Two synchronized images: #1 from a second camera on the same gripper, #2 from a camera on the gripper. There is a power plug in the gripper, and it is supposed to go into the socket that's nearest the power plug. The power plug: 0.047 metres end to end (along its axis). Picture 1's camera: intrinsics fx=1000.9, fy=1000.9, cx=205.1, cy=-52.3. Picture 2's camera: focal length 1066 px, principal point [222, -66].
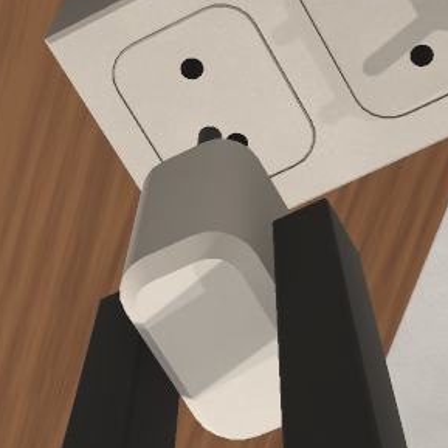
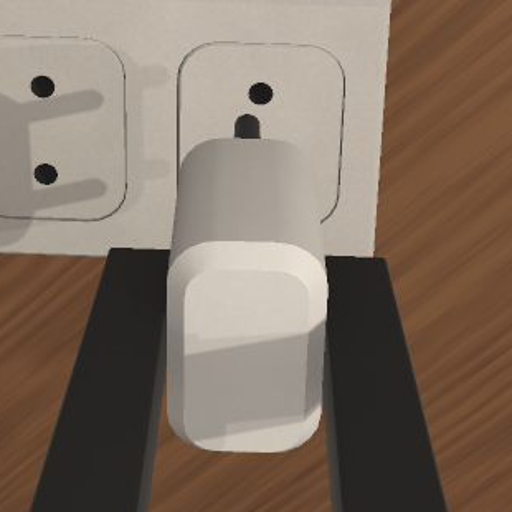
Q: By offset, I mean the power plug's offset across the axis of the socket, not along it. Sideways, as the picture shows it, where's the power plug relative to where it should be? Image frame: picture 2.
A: Too far left
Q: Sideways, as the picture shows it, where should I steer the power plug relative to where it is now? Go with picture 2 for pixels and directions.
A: Further right
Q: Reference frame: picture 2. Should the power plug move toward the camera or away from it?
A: away
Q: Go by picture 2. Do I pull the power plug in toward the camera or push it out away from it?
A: Push it out away from the camera, 5 mm.
